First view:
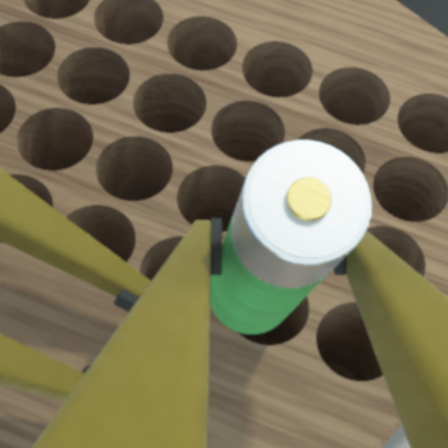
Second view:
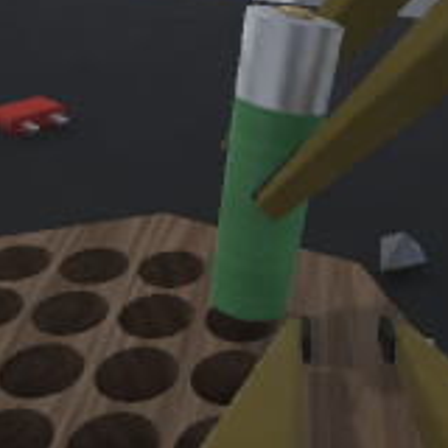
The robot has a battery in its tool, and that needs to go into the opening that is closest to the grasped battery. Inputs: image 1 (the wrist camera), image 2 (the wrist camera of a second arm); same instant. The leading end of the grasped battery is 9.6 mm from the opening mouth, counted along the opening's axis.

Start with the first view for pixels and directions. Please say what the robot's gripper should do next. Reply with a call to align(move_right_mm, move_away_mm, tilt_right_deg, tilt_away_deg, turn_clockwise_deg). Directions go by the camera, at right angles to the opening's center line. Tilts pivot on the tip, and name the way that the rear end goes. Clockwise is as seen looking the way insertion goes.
align(5.1, 1.5, -6, 10, 0)
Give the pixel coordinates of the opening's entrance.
(267, 306)
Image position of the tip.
(250, 292)
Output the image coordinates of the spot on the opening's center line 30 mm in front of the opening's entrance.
(280, 254)
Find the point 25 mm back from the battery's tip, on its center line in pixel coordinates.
(265, 268)
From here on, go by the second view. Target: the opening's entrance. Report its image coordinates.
(242, 318)
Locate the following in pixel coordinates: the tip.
(247, 301)
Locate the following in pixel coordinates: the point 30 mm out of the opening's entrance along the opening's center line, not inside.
(238, 225)
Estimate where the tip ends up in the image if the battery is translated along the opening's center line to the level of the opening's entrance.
(248, 329)
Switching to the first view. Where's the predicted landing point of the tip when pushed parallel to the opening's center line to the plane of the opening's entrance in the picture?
(247, 307)
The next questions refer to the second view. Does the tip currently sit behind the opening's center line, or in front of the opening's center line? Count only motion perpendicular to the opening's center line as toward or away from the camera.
In front
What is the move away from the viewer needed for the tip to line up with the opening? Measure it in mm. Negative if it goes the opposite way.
+5.0
